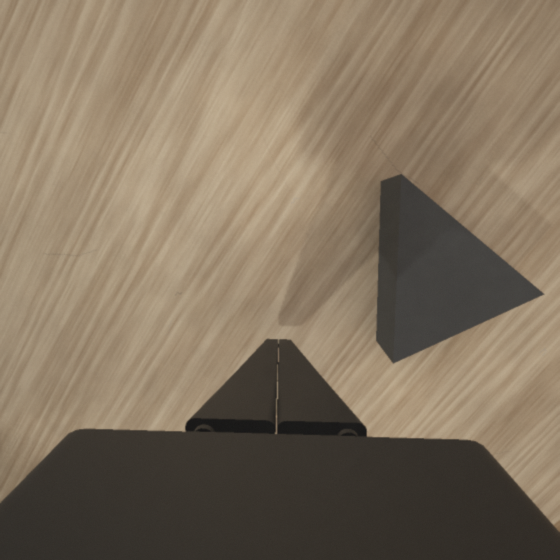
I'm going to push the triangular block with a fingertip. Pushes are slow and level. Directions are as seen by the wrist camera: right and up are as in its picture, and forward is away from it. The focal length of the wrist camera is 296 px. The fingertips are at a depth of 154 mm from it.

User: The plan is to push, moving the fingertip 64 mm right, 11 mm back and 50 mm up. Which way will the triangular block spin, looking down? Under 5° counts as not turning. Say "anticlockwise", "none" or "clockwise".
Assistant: clockwise

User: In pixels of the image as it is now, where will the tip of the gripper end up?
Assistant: [410, 244]

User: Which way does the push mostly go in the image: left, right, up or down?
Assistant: right

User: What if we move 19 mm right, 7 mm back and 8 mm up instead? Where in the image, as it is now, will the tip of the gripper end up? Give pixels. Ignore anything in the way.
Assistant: [317, 331]

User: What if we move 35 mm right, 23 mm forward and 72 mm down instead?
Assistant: [336, 455]
